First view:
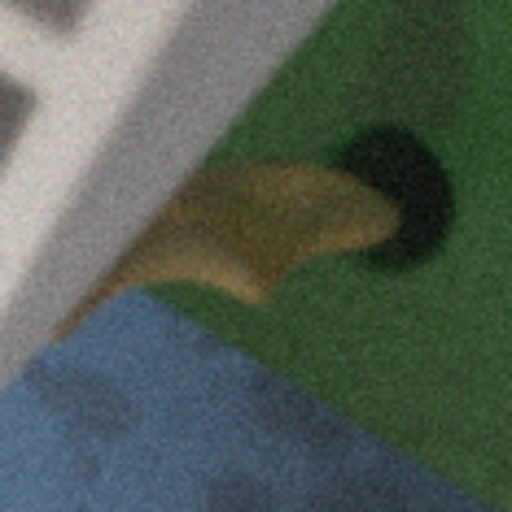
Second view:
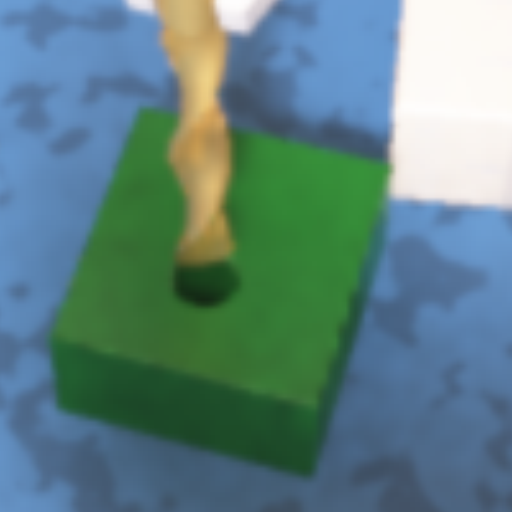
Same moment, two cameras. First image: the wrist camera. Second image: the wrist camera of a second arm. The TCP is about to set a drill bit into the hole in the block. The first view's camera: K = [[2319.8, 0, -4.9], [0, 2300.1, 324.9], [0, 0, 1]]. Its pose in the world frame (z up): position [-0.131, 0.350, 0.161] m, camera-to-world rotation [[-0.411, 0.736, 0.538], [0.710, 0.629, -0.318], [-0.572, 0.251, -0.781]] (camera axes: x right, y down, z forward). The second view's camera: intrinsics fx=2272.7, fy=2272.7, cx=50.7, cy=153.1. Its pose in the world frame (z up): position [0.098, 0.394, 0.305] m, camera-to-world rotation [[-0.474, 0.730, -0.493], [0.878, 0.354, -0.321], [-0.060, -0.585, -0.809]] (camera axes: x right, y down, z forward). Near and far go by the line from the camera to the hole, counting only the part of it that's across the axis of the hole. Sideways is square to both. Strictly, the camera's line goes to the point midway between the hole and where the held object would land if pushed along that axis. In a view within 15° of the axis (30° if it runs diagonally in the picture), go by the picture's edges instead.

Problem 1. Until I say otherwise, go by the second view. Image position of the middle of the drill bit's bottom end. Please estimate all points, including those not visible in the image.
x=203, y=252
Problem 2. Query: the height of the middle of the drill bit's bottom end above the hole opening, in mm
6.5 mm
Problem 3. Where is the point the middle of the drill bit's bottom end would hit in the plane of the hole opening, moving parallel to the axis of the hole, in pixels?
x=203, y=277
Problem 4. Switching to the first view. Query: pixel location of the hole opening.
x=384, y=198
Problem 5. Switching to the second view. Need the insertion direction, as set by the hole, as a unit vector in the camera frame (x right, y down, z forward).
[0.06, 0.58, 0.81]
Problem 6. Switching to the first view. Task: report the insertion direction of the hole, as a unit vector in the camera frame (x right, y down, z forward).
[0.57, -0.25, 0.78]
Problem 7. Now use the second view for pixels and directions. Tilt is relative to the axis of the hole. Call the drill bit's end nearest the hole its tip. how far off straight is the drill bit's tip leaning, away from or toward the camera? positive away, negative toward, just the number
-8°
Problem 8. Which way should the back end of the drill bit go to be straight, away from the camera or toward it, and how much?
Toward the camera, 8 degrees.
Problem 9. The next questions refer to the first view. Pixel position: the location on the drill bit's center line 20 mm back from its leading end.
x=180, y=242
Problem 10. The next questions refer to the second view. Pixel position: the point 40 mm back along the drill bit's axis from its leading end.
x=194, y=52
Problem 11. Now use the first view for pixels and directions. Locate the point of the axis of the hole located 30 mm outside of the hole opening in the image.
x=152, y=307
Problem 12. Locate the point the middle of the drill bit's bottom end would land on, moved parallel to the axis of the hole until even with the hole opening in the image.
x=382, y=197
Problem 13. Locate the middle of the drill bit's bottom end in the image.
x=338, y=218
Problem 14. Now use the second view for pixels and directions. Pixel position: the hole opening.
x=204, y=277
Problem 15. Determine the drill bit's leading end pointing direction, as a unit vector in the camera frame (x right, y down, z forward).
[0.08, 0.69, 0.72]
